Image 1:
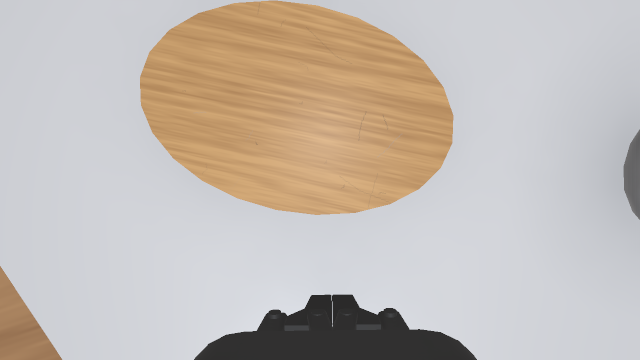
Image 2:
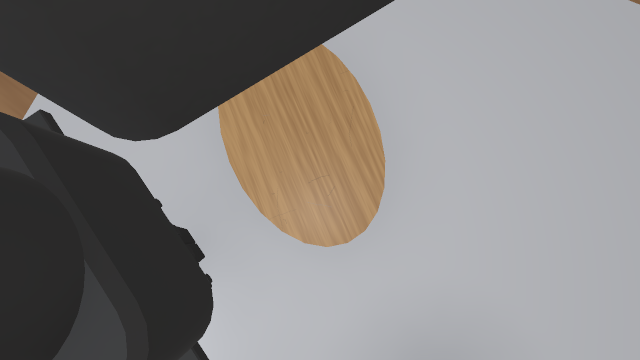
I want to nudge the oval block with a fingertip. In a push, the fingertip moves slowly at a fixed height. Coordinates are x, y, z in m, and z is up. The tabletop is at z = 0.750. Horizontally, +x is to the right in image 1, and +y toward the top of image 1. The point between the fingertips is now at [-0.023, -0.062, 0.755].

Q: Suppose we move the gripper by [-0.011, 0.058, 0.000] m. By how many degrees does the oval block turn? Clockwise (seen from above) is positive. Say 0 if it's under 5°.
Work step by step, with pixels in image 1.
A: The push goes from [332, 309] to [305, 169].
In image 1, it goes mostly up.
The center of mass is at [298, 112].
The push's line passes through the center of mass.
Pushing up, through the center of mass, slides it with almost no turn.
Answer: 0

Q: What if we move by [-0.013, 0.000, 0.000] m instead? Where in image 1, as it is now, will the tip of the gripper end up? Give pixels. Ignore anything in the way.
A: [300, 309]
